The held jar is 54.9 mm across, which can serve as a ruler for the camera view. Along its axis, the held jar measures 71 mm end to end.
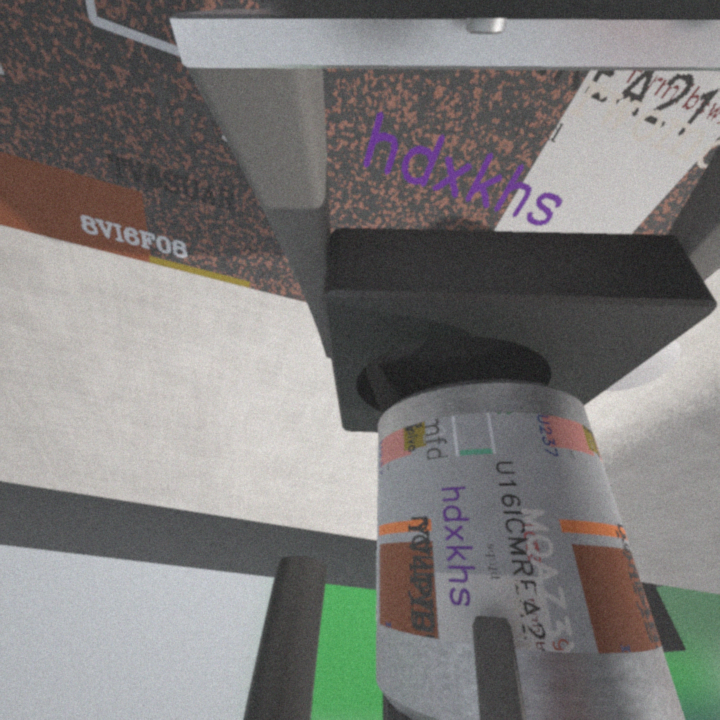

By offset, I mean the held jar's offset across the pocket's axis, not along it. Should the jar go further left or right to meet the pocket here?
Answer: left
